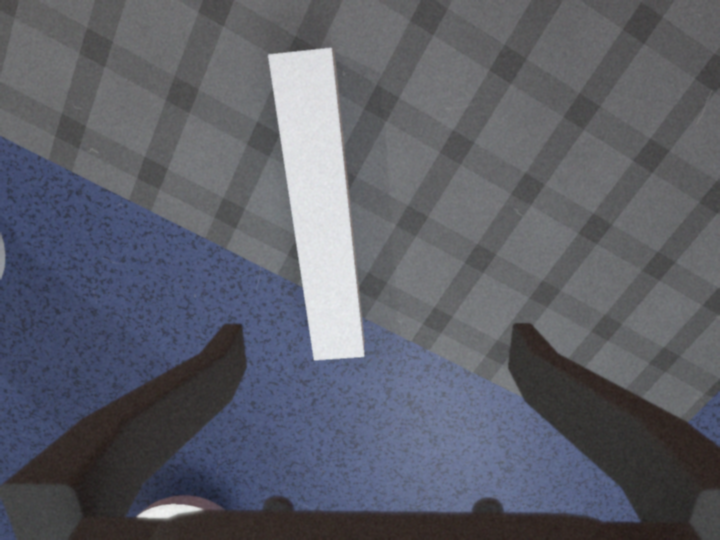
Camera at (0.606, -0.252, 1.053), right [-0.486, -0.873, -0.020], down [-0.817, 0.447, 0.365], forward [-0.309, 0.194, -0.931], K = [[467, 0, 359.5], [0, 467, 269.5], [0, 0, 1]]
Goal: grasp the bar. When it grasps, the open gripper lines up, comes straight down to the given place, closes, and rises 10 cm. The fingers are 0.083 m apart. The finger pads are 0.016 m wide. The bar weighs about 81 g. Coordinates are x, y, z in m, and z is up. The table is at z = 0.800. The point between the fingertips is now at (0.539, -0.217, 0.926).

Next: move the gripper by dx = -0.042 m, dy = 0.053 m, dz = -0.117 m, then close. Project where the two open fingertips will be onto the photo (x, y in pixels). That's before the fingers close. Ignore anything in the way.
(260, 335) and (399, 335)

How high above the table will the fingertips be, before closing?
0.008 m

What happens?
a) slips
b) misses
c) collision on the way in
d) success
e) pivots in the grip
d

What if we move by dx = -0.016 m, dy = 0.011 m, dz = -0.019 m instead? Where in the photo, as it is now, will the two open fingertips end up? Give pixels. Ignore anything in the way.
(256, 364) and (482, 365)

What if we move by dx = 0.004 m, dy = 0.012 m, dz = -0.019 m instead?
(223, 323) and (458, 323)

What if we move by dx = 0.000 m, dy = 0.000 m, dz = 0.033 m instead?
(212, 413) and (547, 415)
